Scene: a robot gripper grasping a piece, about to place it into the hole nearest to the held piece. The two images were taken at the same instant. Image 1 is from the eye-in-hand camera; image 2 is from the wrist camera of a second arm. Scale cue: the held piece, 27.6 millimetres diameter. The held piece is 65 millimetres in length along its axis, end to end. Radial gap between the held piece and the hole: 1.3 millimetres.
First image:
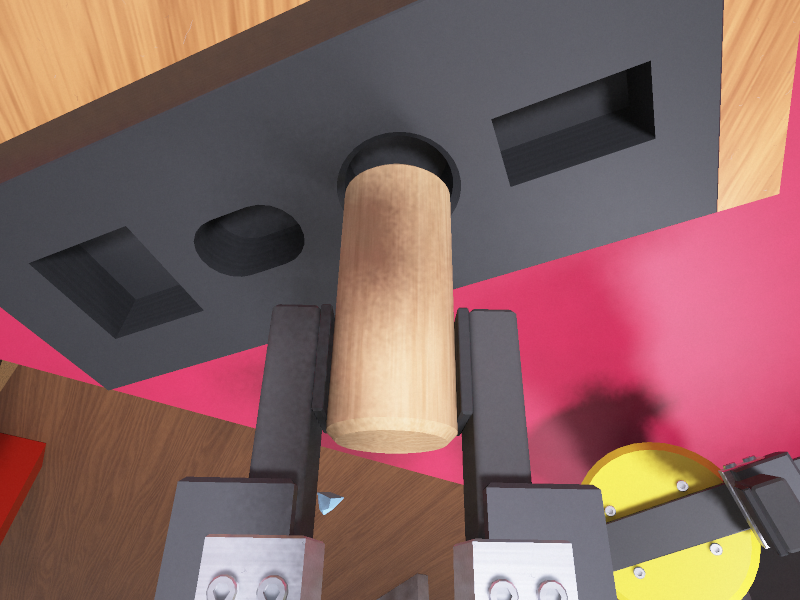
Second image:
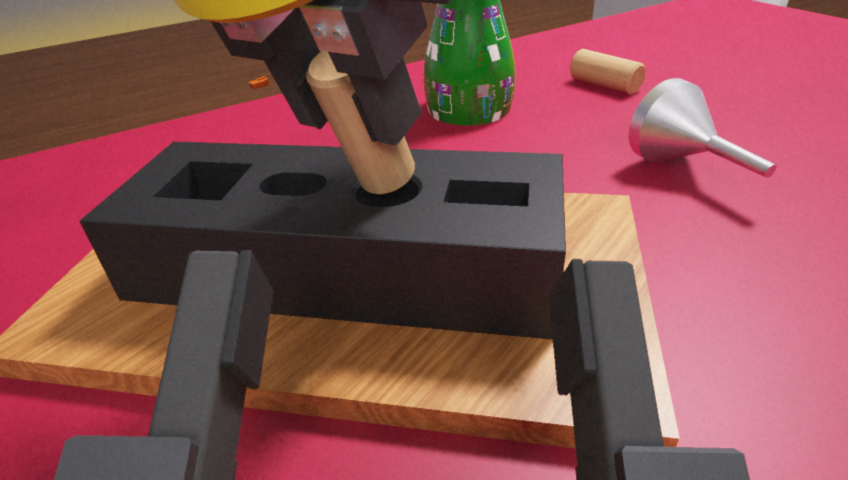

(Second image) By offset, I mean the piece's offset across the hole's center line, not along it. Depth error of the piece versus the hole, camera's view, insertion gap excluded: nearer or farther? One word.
farther
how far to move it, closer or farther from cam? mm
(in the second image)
closer, 2 mm
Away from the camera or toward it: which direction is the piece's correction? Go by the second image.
Toward the camera.
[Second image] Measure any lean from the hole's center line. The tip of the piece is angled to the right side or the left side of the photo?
It is angled to the right side.
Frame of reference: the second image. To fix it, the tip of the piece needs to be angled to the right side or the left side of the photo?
It needs to be angled to the left side.
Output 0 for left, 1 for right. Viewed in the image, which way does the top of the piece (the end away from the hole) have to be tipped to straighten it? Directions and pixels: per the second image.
1
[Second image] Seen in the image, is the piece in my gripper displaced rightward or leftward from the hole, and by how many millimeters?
Rightward, 1 mm
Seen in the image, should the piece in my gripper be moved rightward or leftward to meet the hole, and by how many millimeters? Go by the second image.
Leftward, 1 mm
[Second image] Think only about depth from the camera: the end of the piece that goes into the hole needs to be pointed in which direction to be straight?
Toward the camera
